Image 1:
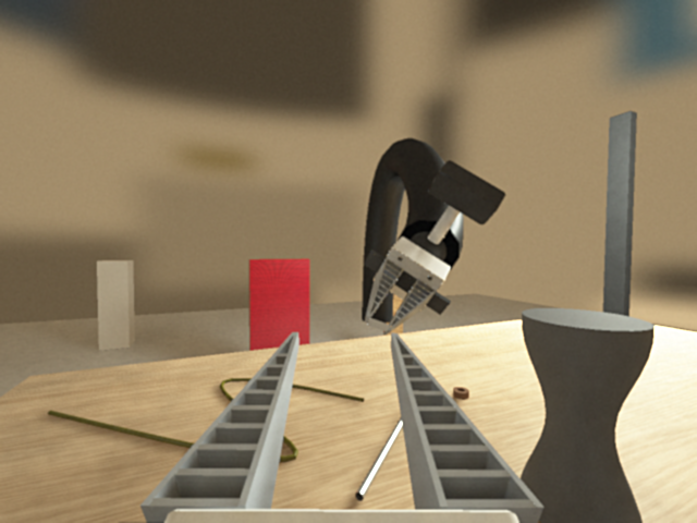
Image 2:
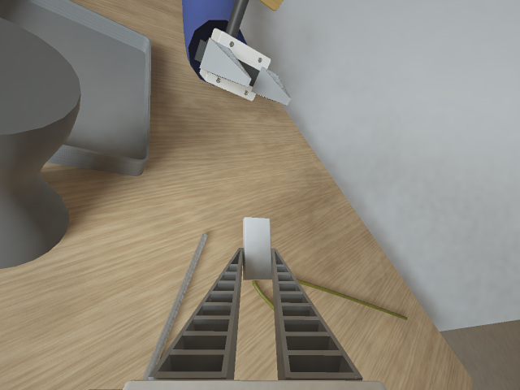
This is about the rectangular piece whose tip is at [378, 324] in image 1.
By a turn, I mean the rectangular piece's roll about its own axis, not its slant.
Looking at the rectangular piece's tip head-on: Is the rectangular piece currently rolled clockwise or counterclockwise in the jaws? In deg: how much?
15 degrees counterclockwise
